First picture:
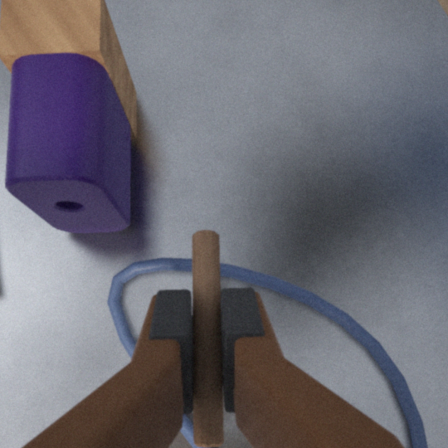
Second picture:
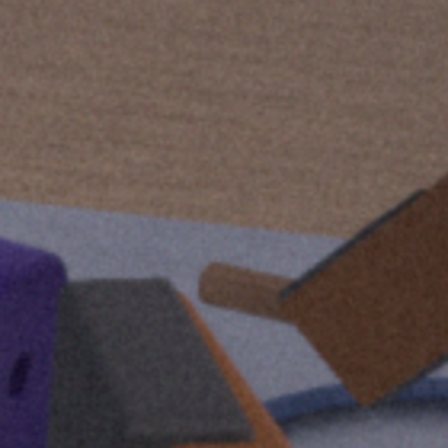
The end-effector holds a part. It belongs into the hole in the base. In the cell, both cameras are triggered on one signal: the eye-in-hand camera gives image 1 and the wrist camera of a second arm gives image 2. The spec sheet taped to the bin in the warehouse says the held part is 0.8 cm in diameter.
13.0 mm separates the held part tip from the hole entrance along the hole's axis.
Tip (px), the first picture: x=205, y=233
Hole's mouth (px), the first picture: x=69, y=206
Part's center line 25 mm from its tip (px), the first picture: x=206, y=317
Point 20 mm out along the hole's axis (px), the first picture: x=67, y=268
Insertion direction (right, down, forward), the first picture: [-0.03, -0.98, 0.18]
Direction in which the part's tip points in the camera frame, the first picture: [-0.02, -0.97, 0.22]
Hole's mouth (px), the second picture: x=22, y=376
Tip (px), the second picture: x=205, y=281
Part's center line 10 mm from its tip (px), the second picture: x=257, y=293
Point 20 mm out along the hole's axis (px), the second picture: x=129, y=413
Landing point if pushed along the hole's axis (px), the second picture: x=140, y=263
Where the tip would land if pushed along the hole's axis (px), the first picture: x=204, y=191
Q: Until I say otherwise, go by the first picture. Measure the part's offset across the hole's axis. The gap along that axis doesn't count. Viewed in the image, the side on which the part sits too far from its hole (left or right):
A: Right
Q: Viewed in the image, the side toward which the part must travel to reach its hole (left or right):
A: Left
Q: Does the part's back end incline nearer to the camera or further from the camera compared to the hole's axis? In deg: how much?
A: Nearer, 3 degrees
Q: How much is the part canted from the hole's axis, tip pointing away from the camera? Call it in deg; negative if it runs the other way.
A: 3
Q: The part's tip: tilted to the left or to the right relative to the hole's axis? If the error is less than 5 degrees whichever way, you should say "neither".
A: neither
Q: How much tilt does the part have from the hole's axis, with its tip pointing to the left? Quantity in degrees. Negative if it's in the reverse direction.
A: -1
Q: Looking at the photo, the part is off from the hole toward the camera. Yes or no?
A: Yes
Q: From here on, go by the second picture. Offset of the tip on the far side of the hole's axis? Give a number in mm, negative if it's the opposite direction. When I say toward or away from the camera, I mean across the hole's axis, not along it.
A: 36
